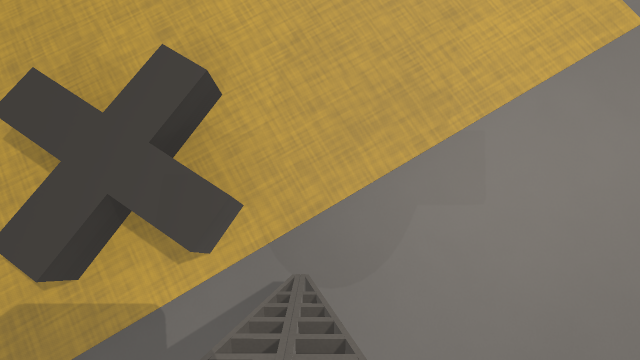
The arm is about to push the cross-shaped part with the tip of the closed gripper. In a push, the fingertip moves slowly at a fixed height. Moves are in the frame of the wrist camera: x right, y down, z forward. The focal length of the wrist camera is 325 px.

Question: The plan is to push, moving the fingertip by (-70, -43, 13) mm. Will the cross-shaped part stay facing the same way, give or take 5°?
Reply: Yes
